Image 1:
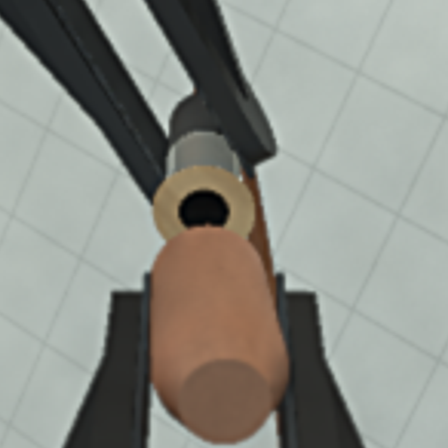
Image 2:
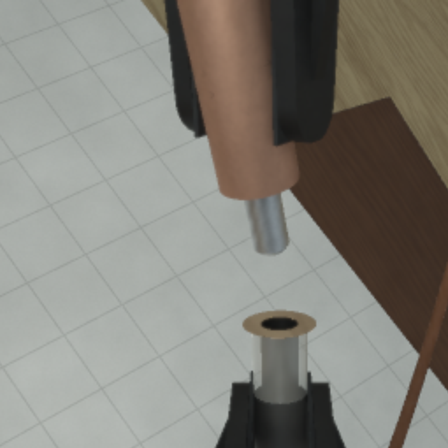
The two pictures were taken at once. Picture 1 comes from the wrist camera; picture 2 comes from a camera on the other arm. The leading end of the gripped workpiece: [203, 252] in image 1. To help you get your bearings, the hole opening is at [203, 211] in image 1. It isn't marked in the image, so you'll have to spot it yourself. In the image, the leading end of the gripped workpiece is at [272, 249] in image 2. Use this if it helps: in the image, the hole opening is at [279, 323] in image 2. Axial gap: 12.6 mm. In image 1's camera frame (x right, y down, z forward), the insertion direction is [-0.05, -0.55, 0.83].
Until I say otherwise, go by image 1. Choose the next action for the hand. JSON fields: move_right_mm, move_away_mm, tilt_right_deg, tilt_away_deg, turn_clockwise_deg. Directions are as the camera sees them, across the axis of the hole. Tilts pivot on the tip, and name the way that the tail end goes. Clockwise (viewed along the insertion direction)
{"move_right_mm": 0.0, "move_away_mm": 1.8, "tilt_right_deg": -2, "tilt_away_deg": 13, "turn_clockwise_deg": 0}
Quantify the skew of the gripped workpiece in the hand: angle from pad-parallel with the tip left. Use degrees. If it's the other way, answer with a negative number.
+3
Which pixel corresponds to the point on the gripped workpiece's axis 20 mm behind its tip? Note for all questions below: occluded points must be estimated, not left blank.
[211, 310]
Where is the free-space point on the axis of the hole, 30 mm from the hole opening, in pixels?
[202, 354]
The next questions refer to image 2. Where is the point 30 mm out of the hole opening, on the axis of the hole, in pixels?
[276, 128]
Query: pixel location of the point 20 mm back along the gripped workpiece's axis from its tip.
[247, 120]
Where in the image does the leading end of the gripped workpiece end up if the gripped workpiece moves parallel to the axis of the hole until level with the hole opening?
[273, 327]
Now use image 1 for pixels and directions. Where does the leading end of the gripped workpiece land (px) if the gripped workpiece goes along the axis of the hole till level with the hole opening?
[203, 197]
